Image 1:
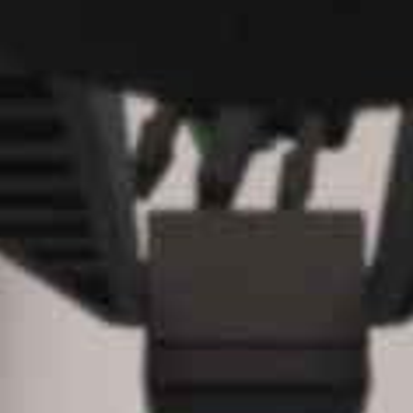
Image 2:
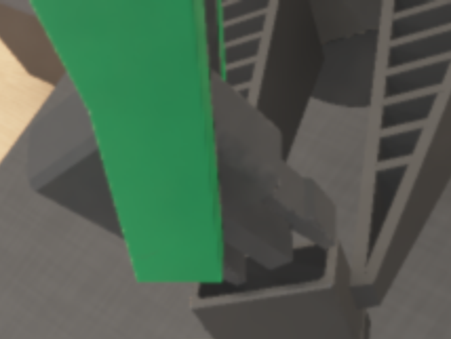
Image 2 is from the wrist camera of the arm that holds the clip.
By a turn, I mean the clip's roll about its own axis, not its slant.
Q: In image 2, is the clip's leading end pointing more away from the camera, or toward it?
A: Away
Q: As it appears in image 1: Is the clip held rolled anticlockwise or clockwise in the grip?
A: Anticlockwise
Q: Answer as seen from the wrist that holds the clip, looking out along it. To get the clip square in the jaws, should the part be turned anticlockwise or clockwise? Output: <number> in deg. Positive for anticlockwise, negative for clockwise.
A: 10
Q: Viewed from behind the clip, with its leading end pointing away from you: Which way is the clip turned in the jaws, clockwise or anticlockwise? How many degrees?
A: Clockwise, 10°
